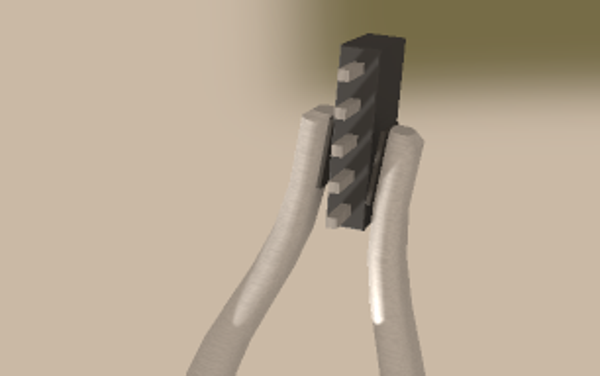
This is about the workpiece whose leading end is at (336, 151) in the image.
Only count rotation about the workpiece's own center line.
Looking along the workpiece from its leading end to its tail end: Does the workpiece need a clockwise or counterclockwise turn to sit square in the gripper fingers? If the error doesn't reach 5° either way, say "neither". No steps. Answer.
Clockwise
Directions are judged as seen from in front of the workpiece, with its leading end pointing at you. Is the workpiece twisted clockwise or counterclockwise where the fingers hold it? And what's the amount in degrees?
7° counterclockwise
